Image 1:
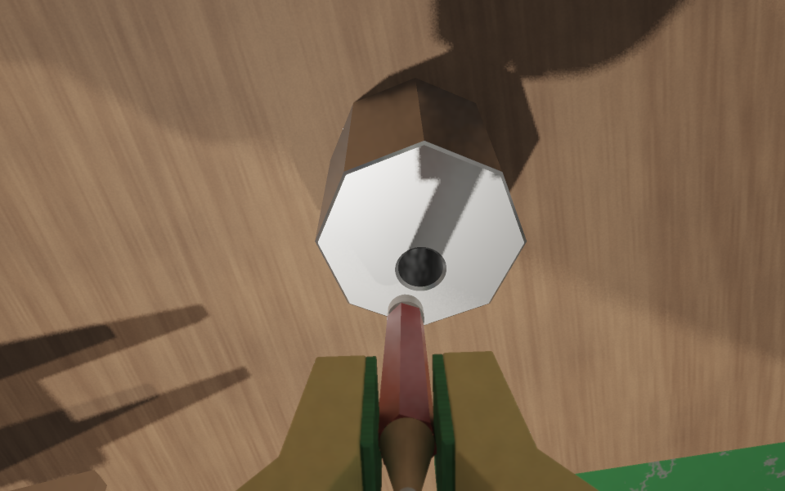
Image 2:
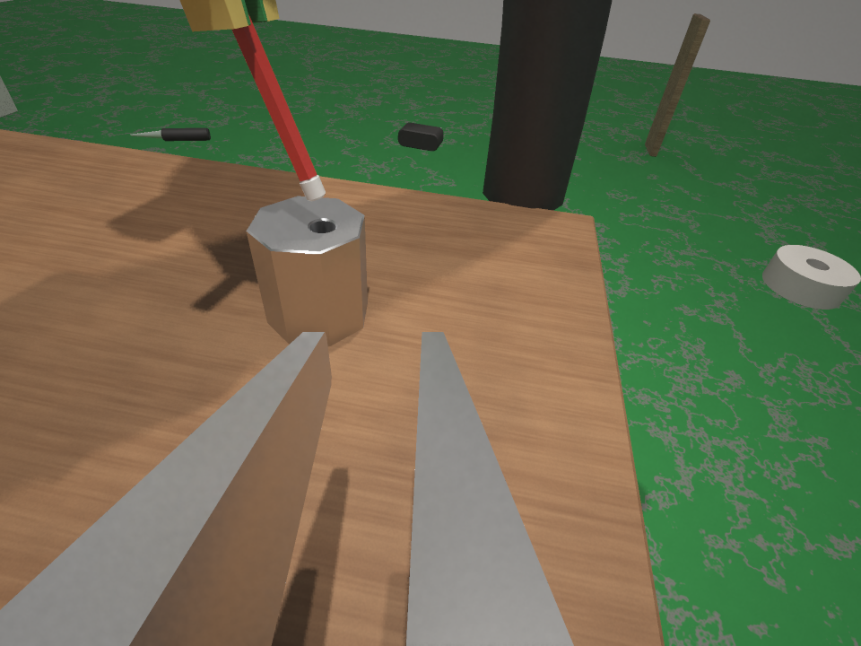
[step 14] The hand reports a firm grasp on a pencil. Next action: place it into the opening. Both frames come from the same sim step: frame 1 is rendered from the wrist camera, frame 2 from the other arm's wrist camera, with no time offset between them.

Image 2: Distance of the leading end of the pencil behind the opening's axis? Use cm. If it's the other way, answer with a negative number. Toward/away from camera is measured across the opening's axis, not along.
-0.49
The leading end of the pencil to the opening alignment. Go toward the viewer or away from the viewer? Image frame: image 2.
away
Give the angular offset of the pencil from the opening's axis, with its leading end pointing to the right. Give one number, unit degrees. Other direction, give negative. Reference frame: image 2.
18
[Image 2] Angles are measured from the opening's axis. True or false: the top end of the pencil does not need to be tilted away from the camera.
True
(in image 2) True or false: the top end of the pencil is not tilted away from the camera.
False
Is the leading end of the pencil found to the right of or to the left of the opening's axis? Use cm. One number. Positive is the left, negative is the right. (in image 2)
0.11
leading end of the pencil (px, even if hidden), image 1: [405, 310]
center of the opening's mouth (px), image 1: [420, 269]
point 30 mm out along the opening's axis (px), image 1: [426, 335]
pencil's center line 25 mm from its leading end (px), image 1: [405, 339]
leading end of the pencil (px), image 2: [317, 197]
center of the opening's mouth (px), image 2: [322, 225]
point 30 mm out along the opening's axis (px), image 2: [316, 165]
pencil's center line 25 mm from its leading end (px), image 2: [292, 142]
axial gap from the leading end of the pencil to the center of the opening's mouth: 1.71 cm
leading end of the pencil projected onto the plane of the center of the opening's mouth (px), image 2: [320, 231]
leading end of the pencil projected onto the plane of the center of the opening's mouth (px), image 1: [403, 275]
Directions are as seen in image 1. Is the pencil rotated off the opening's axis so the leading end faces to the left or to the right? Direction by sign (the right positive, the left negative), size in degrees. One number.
0
